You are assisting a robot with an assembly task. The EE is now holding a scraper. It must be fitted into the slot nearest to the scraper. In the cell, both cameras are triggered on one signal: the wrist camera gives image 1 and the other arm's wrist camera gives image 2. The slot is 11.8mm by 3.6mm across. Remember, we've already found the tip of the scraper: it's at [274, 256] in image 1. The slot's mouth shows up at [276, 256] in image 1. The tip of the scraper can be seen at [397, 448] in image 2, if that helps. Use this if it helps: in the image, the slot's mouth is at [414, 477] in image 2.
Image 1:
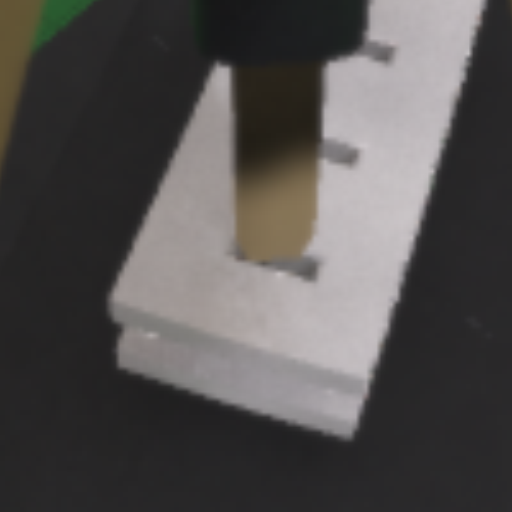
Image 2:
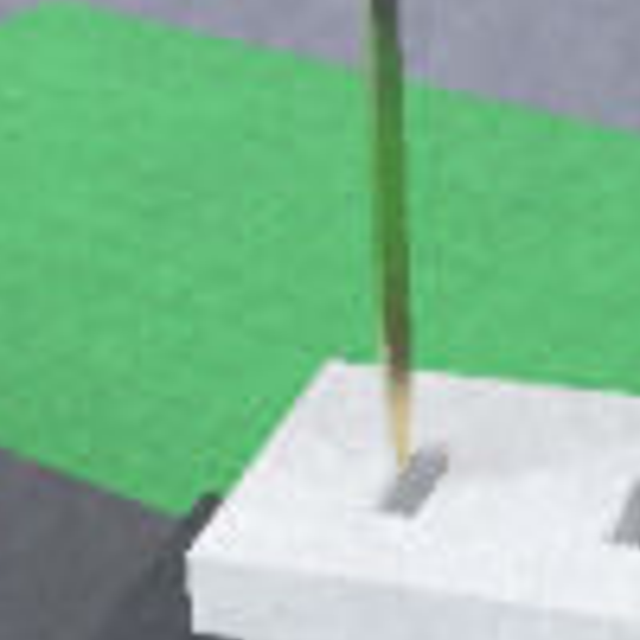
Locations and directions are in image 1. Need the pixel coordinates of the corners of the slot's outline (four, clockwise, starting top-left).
[240, 233], [321, 257], [313, 279], [231, 254]

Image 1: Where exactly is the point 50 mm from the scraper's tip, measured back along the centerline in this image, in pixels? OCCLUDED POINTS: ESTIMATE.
[278, 51]

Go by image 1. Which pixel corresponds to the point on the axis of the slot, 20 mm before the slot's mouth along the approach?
[282, 188]

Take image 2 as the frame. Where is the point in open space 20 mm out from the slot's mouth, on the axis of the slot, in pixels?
[404, 268]

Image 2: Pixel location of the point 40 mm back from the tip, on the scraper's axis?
[380, 6]

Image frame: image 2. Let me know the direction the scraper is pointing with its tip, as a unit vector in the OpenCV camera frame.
[0.06, 0.93, 0.37]

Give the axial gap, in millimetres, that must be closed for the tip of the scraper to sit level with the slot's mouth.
2.7 mm

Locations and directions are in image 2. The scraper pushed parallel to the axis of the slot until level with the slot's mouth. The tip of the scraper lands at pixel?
[399, 475]

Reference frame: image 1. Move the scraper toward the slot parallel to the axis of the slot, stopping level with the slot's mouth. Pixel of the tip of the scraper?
[273, 264]

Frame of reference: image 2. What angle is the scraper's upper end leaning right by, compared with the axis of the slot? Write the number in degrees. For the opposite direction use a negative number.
1

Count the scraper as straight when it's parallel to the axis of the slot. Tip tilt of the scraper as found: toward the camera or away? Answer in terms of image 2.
As found, the tip is tilted 2° toward the camera.

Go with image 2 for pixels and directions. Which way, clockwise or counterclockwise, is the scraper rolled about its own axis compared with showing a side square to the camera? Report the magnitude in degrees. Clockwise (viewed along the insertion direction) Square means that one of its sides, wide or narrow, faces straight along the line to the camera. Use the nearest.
Counterclockwise, 5°

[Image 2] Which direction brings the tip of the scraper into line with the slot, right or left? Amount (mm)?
Right, 1.3 mm

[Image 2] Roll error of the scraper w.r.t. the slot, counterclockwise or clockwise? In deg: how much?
Counterclockwise, 23°

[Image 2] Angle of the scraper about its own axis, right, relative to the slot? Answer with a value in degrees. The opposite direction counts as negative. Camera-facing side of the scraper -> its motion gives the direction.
23
